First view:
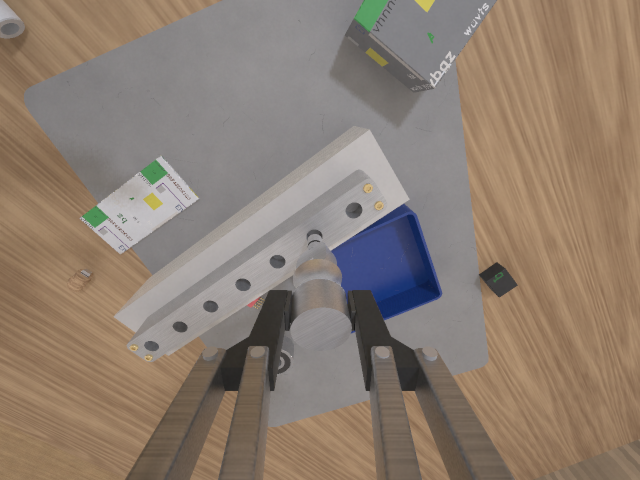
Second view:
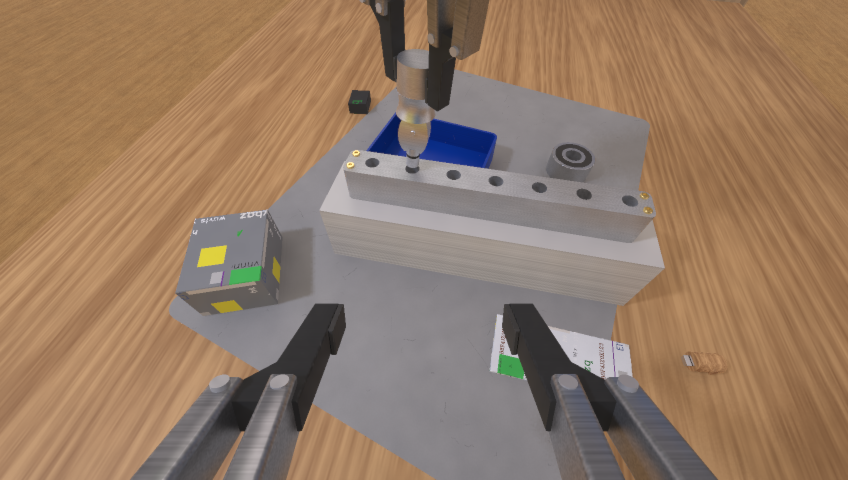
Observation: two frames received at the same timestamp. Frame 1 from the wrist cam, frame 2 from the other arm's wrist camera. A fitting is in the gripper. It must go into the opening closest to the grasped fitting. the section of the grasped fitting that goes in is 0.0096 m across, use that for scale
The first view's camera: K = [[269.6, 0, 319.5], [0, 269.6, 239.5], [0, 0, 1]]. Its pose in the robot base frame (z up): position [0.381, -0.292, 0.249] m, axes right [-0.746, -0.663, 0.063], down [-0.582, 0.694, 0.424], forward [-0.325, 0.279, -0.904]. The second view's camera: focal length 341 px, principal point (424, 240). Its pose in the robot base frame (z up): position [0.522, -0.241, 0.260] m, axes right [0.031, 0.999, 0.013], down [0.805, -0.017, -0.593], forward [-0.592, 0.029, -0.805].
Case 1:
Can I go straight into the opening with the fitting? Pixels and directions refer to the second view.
No. Swing the fitting's tail end 4° to the left and 2° toward the viewer, pivoting on its leading end. Then slide it straight in.
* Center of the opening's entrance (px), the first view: (314, 237)
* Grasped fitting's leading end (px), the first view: (314, 240)
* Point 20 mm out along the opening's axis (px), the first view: (315, 250)
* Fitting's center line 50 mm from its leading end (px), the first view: (318, 290)
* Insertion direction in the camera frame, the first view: [-0.06, -0.42, 0.90]
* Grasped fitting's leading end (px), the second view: (412, 164)
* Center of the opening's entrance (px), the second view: (412, 168)
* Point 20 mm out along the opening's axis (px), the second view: (412, 147)
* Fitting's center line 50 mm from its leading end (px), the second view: (416, 100)
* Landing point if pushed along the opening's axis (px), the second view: (412, 168)
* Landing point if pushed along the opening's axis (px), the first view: (314, 237)
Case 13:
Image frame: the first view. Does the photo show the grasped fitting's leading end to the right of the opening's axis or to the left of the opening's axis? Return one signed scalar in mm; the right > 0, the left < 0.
0
